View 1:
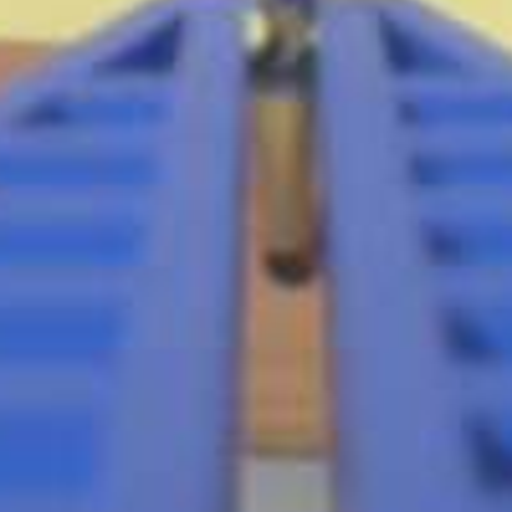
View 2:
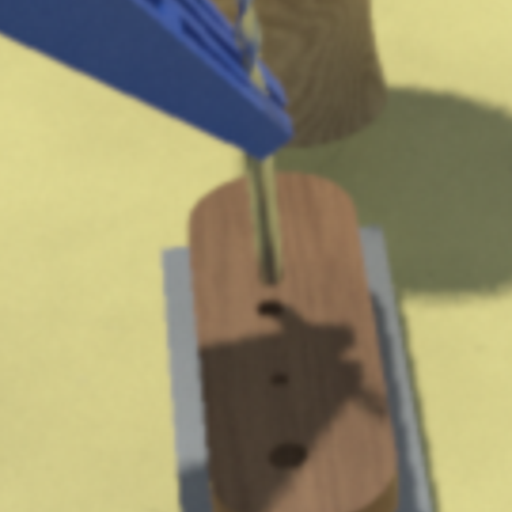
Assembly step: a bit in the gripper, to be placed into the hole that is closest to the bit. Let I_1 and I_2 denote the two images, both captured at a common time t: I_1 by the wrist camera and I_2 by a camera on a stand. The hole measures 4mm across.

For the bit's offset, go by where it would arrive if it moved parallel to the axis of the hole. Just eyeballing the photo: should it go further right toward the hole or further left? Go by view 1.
It should go further right.
